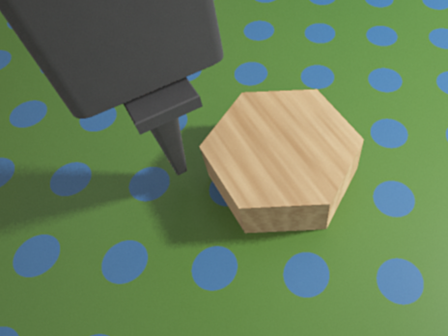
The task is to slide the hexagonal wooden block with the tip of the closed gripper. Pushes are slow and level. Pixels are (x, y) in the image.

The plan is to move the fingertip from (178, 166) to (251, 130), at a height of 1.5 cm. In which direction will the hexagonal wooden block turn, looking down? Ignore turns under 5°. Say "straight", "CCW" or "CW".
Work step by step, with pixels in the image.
In the image, it goes mostly right.
The center of mass is at (282, 158).
The push's line passes above the center of mass.
Pushing right, above the center of mass, turns it clockwise.
Answer: CW
